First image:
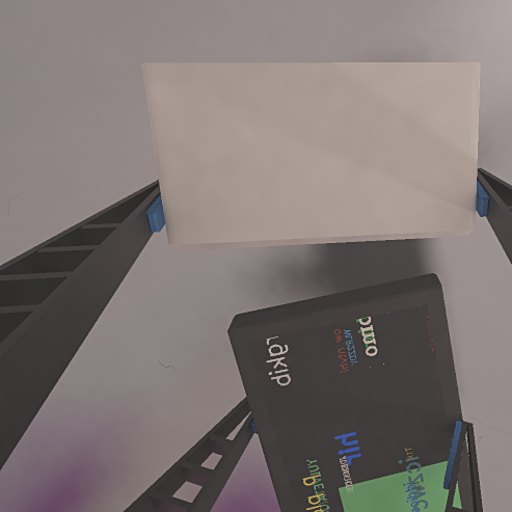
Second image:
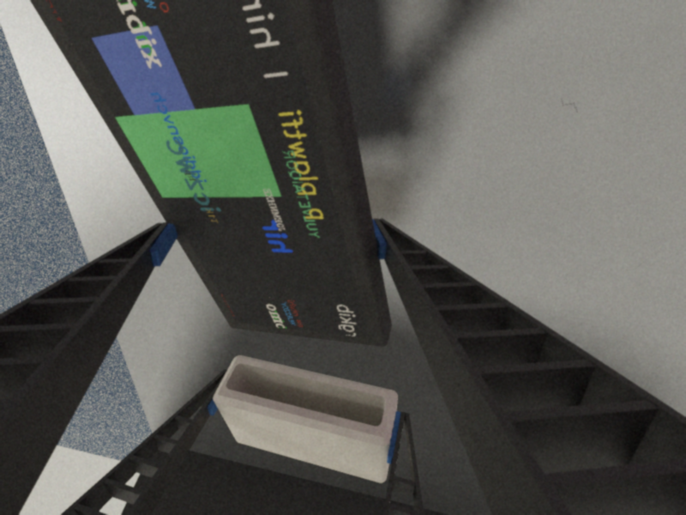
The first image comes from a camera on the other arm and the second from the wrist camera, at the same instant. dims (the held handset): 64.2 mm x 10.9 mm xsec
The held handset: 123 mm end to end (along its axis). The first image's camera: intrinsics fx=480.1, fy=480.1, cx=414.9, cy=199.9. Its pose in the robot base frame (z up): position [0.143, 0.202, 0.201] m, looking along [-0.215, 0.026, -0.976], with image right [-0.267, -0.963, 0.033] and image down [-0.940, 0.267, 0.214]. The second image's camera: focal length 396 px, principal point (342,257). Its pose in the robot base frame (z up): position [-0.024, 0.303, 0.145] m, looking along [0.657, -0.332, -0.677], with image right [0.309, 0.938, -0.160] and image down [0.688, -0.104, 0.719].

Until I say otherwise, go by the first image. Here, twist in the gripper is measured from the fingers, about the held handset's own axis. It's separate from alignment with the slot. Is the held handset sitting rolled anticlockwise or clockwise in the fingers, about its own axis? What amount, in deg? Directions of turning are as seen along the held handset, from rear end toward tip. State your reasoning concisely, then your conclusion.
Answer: Across its tip, its midline runs from (232,322) to (437,278)
Square in the fingers, that would run from (248,301) to (436,297)
So it's rolled about 23° clockwise
Answer: 23° clockwise
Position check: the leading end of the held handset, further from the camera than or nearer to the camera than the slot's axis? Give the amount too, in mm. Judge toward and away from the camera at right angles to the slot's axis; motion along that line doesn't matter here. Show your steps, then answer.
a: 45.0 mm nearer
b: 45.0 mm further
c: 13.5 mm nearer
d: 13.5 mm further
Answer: The first image: tip at (336,299), slot at (330,230)
The second image: tip at (307,326), slot at (303,392)
Let g be the gap along the axis, d the offset away from the first image's camera, and s the offset to the right in the first image
s ≈ 0.6 mm
In the first image it looks 21.1 mm out along the axis: 0.95 g - 0.32 d = 21.1
In the second image it looks 23.0 mm out along the axis: 0.48 g + 0.73 d + 0.49 s = 23.0
Solving: g = 26.8 mm, d = 13.5 mm
Answer: d
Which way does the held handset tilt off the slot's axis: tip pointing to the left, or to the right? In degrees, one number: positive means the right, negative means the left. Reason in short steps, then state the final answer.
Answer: Tip at (336,299)
50 mm back along its center line: (366,434)
If it were straight, that would be at (343,437)
The difference has a component of 23.1 px to the right
At about 3.05 px/mm, that's 23.1 / 3.05 = 7.6 mm
Its rear end leans asin(7.6 / 50) = 9° that way, so its tip points to the left
Answer: -9
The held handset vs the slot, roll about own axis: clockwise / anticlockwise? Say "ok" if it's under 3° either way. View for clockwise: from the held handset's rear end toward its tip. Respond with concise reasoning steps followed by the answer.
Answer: Across its tip, its midline runs from (232,322) to (437,278)
Matched to the slot, that would run from (232,321) to (437,278)
So it's rolled about 0°
Answer: ok
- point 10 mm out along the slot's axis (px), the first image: (332,266)
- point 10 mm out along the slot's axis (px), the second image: (300,380)
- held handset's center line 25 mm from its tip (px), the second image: (288,280)
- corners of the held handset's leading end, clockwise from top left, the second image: (242,309), (390,324), (385,346), (231,327)
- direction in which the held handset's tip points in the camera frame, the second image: [0.19, 0.73, 0.65]
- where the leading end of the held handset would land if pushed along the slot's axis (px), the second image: (314,364)
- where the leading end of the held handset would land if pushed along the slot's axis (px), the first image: (332,215)
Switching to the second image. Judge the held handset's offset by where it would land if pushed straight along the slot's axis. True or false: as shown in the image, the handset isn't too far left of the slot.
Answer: True
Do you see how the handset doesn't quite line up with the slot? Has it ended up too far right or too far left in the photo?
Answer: It's ended up too far right.
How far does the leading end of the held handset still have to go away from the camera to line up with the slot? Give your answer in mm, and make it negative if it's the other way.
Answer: -11.8
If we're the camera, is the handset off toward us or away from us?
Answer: away from us
